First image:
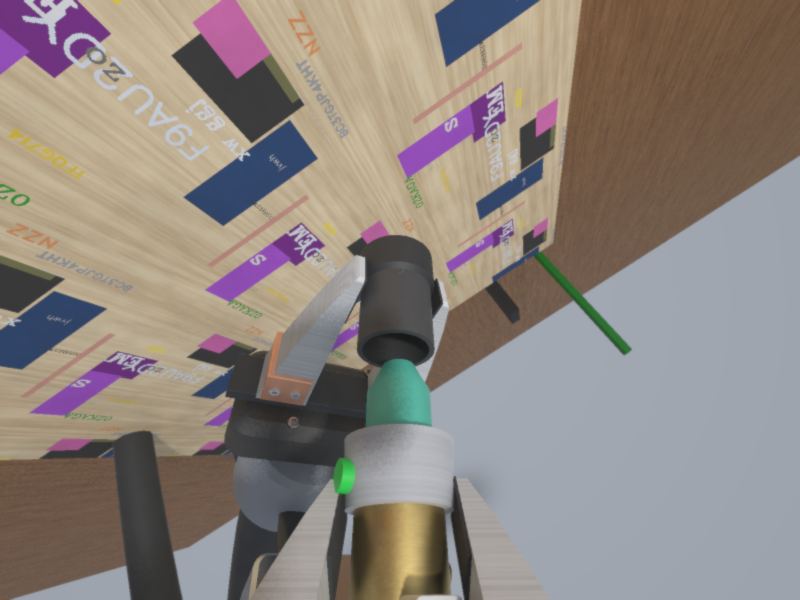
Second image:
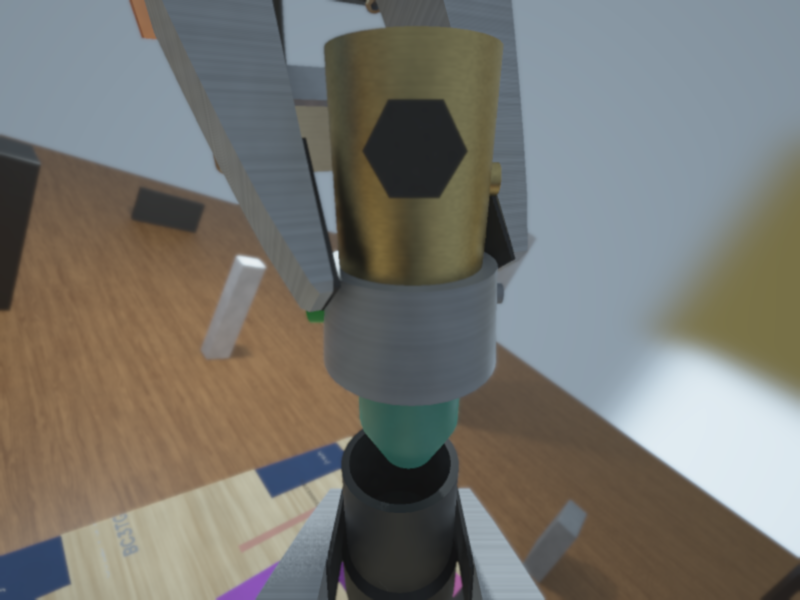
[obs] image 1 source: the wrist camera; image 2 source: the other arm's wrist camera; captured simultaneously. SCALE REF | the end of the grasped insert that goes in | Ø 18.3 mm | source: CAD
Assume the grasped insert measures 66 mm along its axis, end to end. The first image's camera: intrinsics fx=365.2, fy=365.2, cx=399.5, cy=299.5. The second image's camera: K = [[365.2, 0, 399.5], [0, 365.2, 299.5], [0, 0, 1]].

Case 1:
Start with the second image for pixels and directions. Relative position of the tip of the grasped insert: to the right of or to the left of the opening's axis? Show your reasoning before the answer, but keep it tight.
Tip at x=408, y=448, opening at x=400, y=458
Gap along the axis ≈ 4.3 mm
Pushed straight in, it lands at x=407, y=464
Its miss has a component of 8.0 px to the right
Scale that way ≈ 4.91 px/mm
Offset = 8.0 / 4.91 = 1.6 mm
Final answer: right

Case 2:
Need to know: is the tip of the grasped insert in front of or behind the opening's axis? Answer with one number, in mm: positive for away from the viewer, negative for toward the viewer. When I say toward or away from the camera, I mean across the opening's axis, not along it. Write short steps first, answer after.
The second image: tip at x=408, y=448, opening at x=400, y=458
The first image: tip at x=398, y=366, opening at x=395, y=351
Let g be the gap along the axis, d the offset away from the second image's camera, and s the offset to the right in the second image
s ≈ 1.6 mm
In the second image it looks 1.8 mm out along the axis: 0.68 g + 0.73 d - 0.01 s = 1.8
In the first image it looks 4.7 mm out along the axis: 0.87 g - 0.45 d + 0.21 s = 4.7
Solving: g = 4.3 mm, d = -1.5 mm
Final answer: -1.5

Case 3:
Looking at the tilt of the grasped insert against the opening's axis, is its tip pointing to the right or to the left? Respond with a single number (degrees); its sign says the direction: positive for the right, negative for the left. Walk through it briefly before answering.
Tip at x=408, y=448
50 mm back along its center line: x=411, y=183
If it were straight, that would be at x=411, y=183
The difference has a component of 0.0 px to the left
At about 7.05 px/mm, that's 0.0 / 7.05 = 0.0 mm
Its tail end leans asin(0.0 / 50) = 0° that way
Final answer: 0
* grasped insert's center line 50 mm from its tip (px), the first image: x=399, y=569
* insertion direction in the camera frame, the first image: [-0.01, -0.79, 0.62]
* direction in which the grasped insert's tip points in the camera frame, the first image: [-0.01, -0.79, 0.62]
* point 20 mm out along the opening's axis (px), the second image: x=400, y=377
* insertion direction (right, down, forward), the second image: [0.00, 0.92, 0.40]
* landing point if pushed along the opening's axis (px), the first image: x=398, y=354
